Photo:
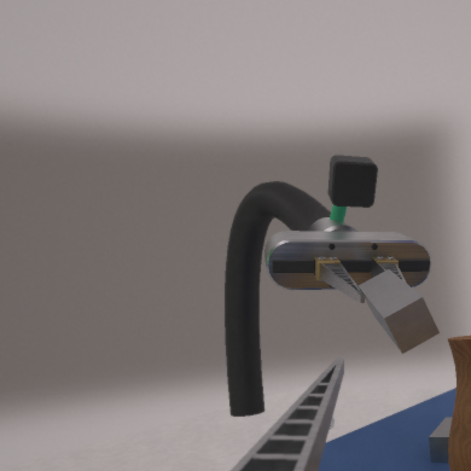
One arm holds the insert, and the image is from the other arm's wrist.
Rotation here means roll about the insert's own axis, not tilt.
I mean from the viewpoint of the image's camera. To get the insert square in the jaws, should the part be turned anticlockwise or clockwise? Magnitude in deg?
28° clockwise
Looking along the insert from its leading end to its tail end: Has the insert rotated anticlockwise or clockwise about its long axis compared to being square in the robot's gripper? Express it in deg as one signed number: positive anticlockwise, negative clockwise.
28
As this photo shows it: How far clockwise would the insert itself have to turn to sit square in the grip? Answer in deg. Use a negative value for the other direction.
28
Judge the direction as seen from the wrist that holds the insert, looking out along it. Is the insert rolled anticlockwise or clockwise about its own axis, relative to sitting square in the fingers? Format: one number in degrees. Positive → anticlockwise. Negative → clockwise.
-28
